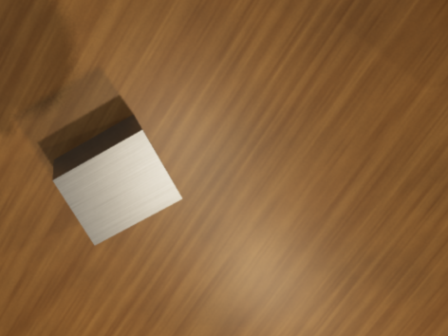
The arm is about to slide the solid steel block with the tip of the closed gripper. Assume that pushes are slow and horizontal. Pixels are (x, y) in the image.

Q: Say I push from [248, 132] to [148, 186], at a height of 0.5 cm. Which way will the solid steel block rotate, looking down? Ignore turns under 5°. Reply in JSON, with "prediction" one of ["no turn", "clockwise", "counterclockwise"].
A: {"prediction": "clockwise"}
